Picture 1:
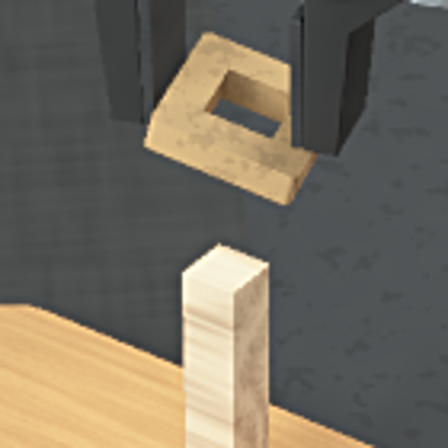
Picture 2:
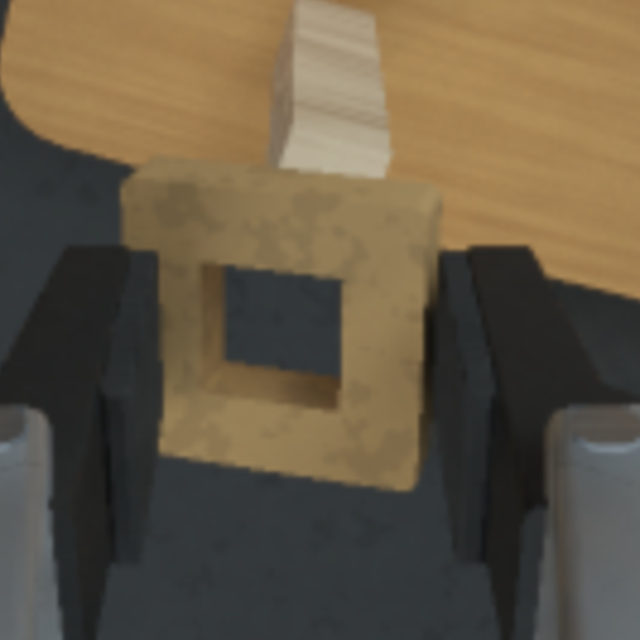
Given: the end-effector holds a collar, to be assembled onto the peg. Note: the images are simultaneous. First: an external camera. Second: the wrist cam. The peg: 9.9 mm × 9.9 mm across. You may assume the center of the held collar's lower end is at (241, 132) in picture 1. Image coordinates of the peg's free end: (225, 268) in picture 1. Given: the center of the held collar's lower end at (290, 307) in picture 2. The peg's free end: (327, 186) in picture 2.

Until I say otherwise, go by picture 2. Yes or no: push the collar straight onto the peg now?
No. Tilt the collar's rear end 15° right and 4° away from the camera, pivoting on its leading end. Roll it 16° clockwise, as seen from its rear end. Shift the collar 3 mm right and 1 mm away from the camera. Then slide it straight on.
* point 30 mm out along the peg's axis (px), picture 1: (224, 104)
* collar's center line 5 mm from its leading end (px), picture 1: (249, 107)
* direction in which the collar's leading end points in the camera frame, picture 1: [-0.17, 0.63, 0.76]
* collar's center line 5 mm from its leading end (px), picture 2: (272, 333)
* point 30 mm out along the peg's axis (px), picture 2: (331, 342)
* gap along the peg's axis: 26 mm
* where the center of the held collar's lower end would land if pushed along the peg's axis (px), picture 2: (293, 176)
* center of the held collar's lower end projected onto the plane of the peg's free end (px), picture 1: (242, 276)
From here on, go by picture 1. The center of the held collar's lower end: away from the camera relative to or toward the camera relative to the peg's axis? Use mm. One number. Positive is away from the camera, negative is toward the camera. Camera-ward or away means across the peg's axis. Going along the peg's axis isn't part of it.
-2
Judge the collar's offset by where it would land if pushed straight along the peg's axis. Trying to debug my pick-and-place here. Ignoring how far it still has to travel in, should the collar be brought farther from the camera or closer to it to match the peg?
Farther
